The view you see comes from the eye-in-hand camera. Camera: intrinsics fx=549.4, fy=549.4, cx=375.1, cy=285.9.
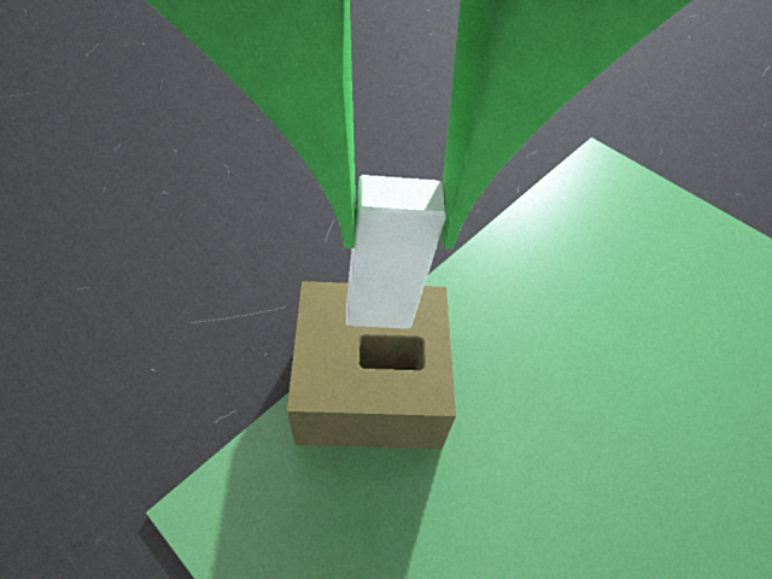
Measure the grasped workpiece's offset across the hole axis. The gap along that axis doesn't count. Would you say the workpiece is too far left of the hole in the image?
Yes
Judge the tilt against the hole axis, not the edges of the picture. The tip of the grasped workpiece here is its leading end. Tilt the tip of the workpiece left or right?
Right
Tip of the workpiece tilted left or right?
Left
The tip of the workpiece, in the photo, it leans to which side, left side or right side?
left
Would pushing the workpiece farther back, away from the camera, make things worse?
Yes
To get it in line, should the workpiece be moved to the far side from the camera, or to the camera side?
To the camera side, 2 mm.
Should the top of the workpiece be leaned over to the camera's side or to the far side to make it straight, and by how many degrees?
To the far side, 1.8 degrees.
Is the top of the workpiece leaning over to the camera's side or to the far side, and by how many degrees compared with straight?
To the camera's side, 1.8 degrees.
